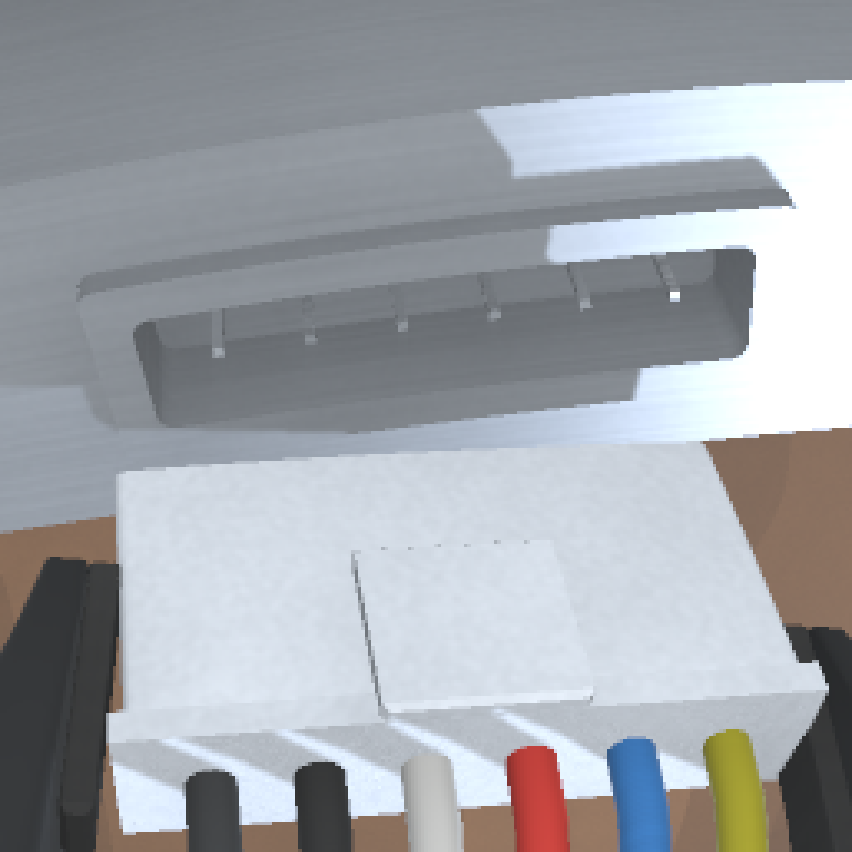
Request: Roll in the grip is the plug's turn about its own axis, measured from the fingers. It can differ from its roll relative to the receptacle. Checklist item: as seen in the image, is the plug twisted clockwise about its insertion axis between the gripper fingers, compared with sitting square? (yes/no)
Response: No
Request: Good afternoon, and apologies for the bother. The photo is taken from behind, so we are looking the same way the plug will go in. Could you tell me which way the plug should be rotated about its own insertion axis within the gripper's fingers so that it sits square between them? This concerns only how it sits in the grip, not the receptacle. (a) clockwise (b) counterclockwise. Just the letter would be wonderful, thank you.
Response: a
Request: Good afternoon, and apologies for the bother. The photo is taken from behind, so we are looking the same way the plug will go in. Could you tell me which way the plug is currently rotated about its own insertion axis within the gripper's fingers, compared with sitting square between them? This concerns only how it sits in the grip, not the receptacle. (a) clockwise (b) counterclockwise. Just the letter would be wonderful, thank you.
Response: b
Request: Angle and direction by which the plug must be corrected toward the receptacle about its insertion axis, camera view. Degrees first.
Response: 9° counterclockwise
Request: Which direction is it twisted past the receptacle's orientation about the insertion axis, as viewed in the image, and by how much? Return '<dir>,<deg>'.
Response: clockwise,9
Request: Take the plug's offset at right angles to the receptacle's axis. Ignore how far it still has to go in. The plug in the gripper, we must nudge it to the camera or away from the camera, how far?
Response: To the camera, 8.8 mm.
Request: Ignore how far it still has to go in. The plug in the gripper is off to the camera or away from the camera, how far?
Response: Away from the camera, 8.8 mm.
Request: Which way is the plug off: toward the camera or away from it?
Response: Away from the camera, 8.8 mm.
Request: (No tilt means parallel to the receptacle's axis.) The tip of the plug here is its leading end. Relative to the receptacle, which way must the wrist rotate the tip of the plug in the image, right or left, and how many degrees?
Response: Right, 4 degrees
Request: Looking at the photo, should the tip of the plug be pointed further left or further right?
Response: It should be pointed further right.
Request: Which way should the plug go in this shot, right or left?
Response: It should go right.
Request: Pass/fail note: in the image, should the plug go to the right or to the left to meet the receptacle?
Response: To the right
